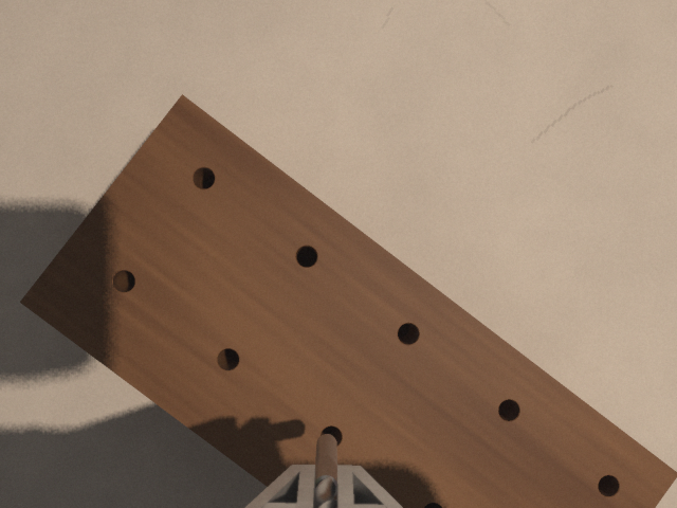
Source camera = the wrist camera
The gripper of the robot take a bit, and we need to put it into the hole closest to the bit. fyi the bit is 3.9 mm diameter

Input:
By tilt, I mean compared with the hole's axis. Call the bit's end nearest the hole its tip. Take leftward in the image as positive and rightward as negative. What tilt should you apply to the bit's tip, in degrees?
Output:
2°
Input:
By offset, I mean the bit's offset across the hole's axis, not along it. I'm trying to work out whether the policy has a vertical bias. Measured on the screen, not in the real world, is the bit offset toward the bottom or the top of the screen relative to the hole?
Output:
Top
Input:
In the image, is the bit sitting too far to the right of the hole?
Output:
No
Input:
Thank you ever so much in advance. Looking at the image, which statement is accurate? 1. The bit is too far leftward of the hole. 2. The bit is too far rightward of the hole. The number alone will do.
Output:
1
